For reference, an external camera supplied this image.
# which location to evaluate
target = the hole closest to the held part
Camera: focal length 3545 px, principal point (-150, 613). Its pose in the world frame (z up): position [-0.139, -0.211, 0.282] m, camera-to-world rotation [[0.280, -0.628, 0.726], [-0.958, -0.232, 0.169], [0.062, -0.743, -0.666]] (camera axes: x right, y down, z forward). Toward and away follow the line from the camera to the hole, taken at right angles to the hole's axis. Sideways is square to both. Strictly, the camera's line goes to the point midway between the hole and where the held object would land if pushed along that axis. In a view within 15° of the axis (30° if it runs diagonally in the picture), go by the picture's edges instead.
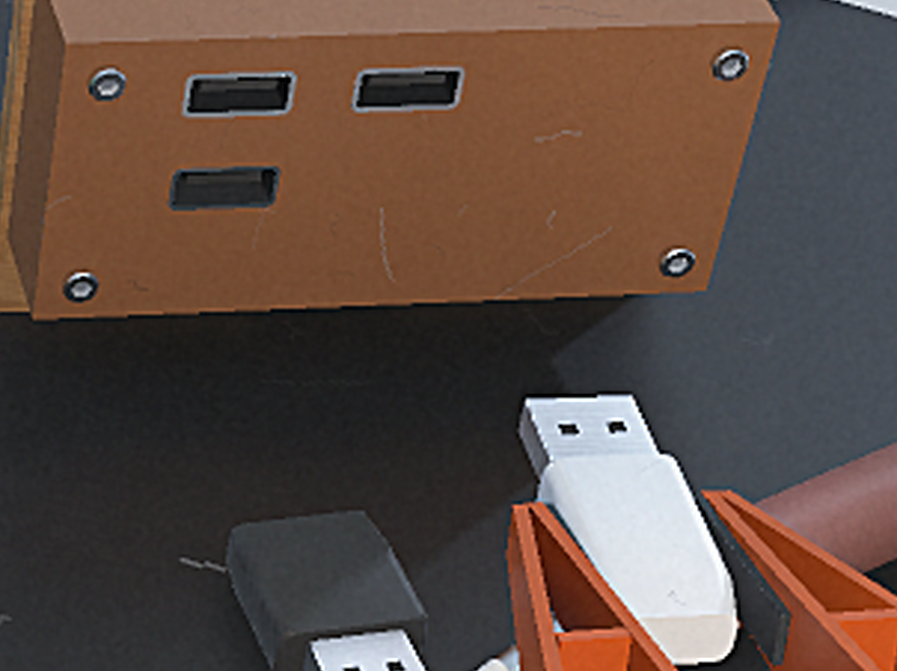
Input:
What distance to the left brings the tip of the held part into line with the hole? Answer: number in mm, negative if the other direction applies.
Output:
1.3
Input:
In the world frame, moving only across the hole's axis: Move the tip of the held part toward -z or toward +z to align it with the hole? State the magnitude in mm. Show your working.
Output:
Move to the right ≈ -1.3 mm, along [0.36, -0.78, 0.50]
Move away from the viewer ≈ 1.6 mm, along [0.21, -0.46, -0.86]
z: -1.3 × 0.5 + 1.6 × -0.86 = -2.0 mm
Final answer: -z, 2.0 mm
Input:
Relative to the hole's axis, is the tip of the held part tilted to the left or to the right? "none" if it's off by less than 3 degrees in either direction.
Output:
none
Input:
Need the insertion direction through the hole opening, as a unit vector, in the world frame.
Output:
[0.91, 0.42, 0.00]
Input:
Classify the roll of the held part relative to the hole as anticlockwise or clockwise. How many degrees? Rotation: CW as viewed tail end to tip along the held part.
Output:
Anticlockwise, 1 degree
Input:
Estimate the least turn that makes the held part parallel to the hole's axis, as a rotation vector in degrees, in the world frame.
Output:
[1, -2, 2]
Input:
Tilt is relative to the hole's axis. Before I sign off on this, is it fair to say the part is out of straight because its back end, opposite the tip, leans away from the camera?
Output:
No
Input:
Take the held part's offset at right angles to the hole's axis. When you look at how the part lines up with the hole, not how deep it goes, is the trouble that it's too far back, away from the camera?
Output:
No
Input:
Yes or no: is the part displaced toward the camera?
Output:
Yes
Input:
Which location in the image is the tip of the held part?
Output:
(574, 413)
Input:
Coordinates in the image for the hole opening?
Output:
(408, 89)
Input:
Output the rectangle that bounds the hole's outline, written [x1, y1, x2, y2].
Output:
[355, 70, 460, 107]
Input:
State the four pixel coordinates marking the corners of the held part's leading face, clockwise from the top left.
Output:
(524, 398), (632, 394), (624, 427), (517, 431)
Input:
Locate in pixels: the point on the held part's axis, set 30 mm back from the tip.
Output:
(653, 590)
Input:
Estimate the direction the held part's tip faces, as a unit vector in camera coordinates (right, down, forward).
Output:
[-0.11, -0.64, 0.76]
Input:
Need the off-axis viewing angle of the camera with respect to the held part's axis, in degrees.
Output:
41 degrees
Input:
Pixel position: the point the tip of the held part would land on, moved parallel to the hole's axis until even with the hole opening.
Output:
(413, 74)
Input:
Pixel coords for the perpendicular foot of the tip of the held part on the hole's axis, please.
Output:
(567, 428)
